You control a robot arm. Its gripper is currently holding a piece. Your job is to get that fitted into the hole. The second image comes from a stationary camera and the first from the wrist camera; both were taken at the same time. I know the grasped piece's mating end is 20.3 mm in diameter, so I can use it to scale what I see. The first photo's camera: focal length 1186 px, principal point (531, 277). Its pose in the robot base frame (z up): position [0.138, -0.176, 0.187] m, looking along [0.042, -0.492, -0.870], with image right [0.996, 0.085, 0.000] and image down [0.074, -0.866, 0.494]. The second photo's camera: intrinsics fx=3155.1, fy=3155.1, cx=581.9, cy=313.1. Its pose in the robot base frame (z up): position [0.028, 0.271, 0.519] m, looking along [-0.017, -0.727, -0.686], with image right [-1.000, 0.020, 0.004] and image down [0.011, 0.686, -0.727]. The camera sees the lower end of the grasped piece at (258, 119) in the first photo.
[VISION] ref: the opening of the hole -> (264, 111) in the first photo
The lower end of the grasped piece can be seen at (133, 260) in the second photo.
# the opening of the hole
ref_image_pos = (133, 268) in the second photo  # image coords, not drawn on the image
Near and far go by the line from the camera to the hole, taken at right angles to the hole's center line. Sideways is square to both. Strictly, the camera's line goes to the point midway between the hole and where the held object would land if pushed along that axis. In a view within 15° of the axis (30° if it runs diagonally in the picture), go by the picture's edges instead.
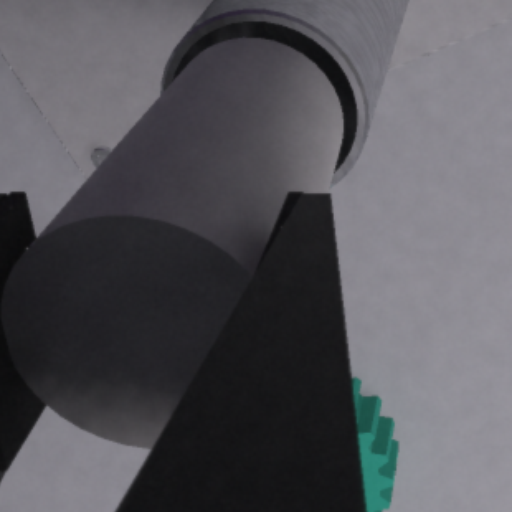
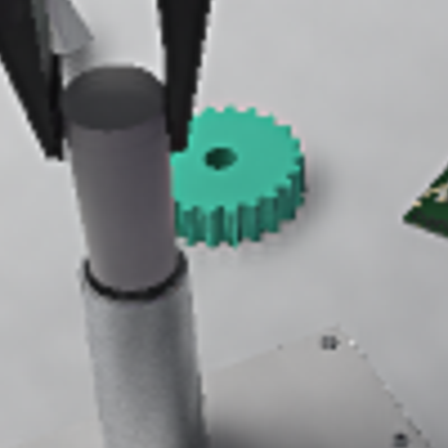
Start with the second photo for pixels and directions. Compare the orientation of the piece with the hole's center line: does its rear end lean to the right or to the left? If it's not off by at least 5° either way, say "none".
none
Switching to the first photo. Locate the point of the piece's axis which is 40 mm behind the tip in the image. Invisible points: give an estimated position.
(159, 305)
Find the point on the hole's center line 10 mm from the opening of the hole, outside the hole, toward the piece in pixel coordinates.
(245, 147)
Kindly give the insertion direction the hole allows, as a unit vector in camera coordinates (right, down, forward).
[0.00, -0.49, 0.87]
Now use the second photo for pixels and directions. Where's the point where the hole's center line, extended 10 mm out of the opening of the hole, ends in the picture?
(129, 233)
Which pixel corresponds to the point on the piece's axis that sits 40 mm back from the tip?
(115, 116)
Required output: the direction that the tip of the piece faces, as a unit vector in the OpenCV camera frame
[0.00, 0.73, 0.69]
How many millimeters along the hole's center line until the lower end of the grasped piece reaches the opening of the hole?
2.2 mm
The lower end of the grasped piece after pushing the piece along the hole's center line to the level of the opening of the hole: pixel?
(134, 268)
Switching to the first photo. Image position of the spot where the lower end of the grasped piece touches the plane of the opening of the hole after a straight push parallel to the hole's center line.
(262, 112)
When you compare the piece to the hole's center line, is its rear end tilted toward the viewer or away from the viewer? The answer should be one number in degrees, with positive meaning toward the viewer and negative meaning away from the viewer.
0
